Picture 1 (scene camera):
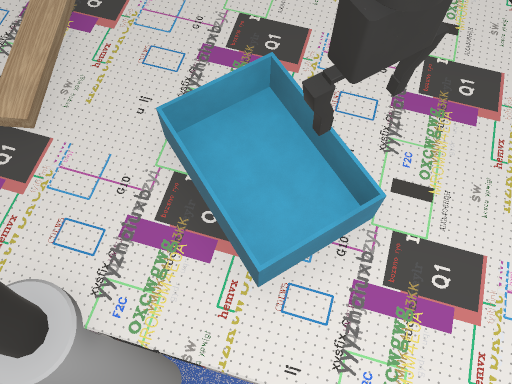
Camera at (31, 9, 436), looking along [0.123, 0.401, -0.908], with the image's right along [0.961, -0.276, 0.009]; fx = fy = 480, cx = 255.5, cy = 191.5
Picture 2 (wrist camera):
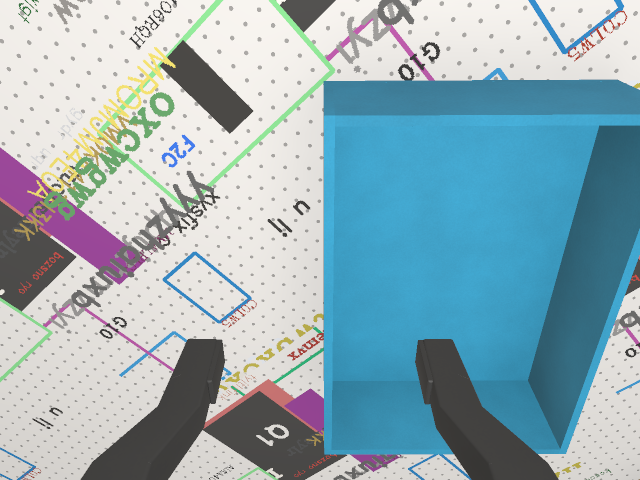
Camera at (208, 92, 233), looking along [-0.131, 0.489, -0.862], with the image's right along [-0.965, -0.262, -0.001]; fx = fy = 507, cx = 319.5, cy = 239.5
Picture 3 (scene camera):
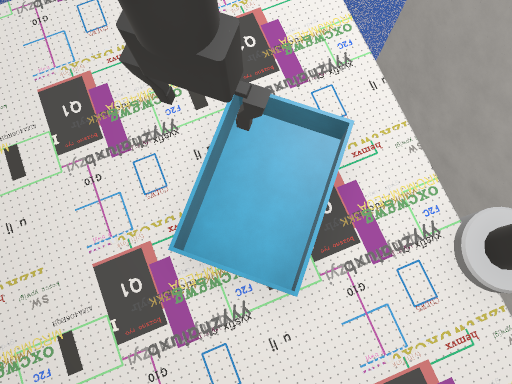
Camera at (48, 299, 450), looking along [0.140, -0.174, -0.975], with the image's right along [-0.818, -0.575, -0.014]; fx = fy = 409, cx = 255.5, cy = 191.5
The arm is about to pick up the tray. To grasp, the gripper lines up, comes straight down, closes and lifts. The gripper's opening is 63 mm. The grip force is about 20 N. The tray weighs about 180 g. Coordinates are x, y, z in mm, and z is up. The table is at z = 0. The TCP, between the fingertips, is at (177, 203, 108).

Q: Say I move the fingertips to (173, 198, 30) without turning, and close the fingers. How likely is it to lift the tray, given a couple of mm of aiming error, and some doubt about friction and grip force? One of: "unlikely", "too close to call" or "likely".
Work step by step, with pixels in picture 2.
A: Open fingertips: (262, 226) and (401, 226)
Their height above the table: 30 mm
Way in: clear.
The fingers overlap it by 23 mm from their tips.
Width at the pads: 3 mm
Once gripped, the pads press on it head-on.
Weight: about 180 g
Center of mass: (452, 276), 73 mm horizontally from the middle of where it's gripped
The pads can hold that.
Answer: likely
